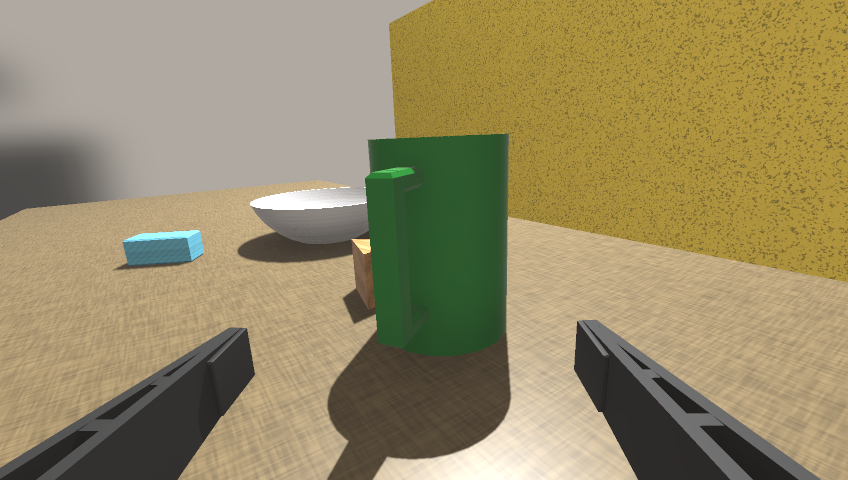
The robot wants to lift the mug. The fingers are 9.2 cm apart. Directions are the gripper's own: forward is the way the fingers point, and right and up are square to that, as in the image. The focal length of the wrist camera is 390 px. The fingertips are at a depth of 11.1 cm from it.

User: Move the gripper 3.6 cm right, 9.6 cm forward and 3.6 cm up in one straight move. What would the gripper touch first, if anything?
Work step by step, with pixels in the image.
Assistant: Path of the gripper's tip: [410, 348] to [493, 179]
Height above the table: 4.6 cm to 8.2 cm
After 8.8 cm, a finger hits the mug at [365, 190].
Answer: The mug
